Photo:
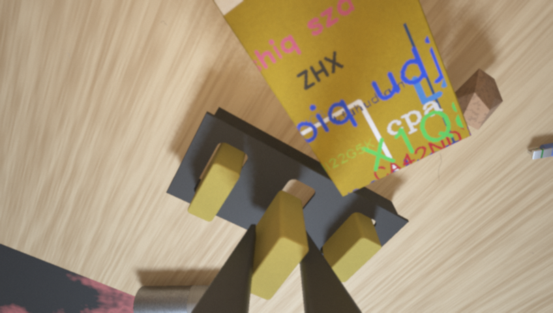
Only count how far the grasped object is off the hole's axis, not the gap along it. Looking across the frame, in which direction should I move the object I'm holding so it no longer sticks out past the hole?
To the right.
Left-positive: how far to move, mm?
-5.9 mm
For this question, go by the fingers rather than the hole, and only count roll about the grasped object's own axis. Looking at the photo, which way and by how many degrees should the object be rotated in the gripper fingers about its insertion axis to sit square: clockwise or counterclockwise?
counterclockwise, 30°
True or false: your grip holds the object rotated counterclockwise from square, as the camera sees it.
False
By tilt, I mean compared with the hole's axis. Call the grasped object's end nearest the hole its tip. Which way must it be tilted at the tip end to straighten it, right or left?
right
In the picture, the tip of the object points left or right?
left
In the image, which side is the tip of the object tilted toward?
Left
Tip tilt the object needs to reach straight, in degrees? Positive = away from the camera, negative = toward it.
-5°
